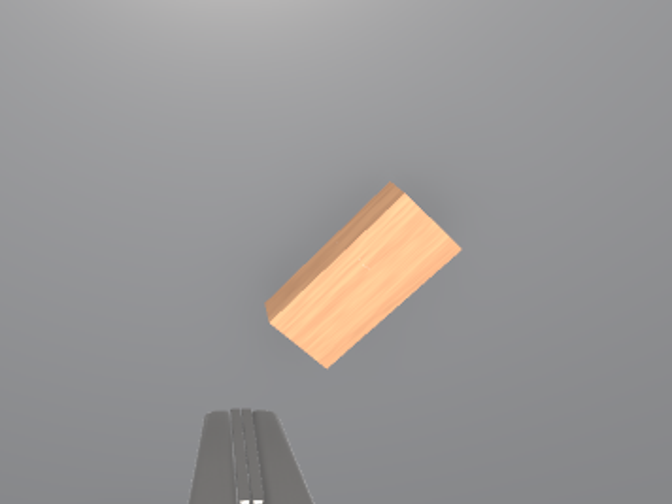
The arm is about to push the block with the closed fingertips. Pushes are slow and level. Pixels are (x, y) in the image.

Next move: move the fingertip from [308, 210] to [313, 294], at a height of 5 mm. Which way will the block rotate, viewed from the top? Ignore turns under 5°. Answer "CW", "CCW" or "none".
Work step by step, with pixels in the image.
In the image, it goes mostly down.
The center of mass is at [357, 277].
The push's line passes left of the center of mass.
Pushing down, left of the center of mass, turns it counterclockwise.
Answer: CCW
